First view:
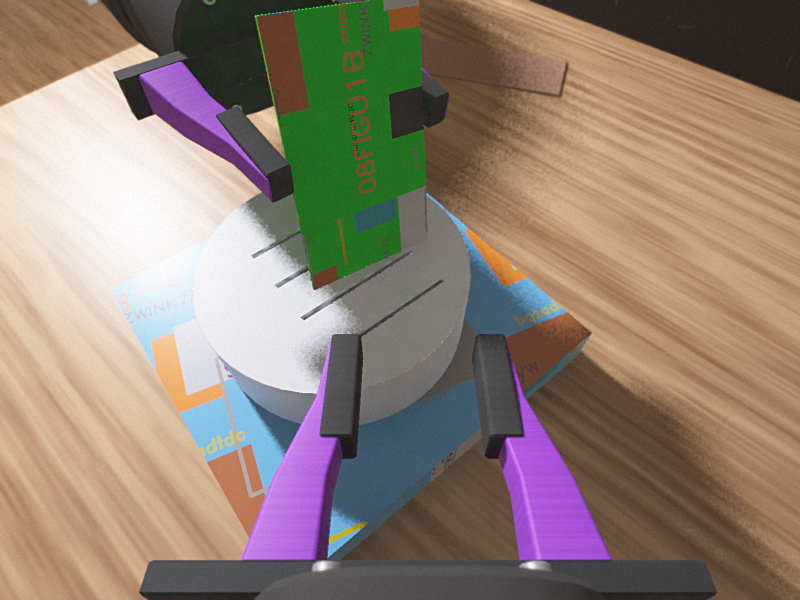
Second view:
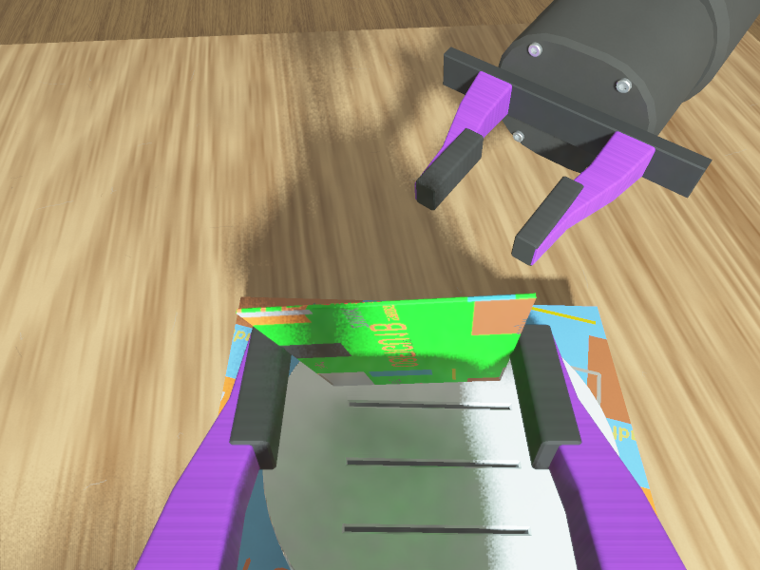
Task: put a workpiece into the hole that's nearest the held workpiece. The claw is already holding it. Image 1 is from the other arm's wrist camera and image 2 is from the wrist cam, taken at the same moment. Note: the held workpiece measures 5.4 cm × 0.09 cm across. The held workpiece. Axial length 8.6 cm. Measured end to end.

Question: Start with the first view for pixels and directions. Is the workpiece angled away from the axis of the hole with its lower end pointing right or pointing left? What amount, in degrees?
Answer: Right, 1 degree

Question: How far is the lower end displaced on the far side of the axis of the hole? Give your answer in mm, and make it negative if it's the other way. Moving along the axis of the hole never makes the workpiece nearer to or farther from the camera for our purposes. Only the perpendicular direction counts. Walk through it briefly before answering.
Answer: The first view: lower end at (374, 263), hole at (360, 282)
The second view: lower end at (415, 382), hole at (430, 405)
Let g be the gap along the axis, d the offset away from the first view's camera, and s the offset to the right in the first view
s ≈ 6.5 mm
In the first view it looks 6.9 mm out along the axis: 0.59 g + 0.81 d - 0.02 s = 6.9
In the second view it looks 5.7 mm out along the axis: 0.44 g - 0.87 d + 0.23 s = 5.7
Solving: g = 10.9 mm, d = 0.7 mm
Answer: 0.7

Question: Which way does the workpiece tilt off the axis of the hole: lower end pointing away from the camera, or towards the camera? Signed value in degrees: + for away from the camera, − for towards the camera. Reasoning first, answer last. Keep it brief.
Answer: If it were straight, the workpiece would be seen about 38° from end-on
It's seen about 59° from end-on
Its rear end leans 59 - 38 = 21° away from the camera, so its lower end points towards the camera
Answer: -21
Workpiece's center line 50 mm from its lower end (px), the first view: (359, 132)
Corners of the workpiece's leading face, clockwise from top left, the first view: (316, 288), (423, 239), (425, 240), (317, 289)
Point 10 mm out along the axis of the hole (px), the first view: (358, 267)
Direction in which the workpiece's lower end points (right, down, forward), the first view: [0.07, 0.81, 0.59]
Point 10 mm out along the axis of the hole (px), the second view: (433, 391)
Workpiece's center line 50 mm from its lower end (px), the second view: (400, 347)
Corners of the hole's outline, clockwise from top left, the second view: (352, 401), (507, 404), (507, 408), (351, 405)
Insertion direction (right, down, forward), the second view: [-0.04, 0.61, 0.79]
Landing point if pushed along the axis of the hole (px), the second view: (412, 397)
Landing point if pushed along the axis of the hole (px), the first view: (375, 279)
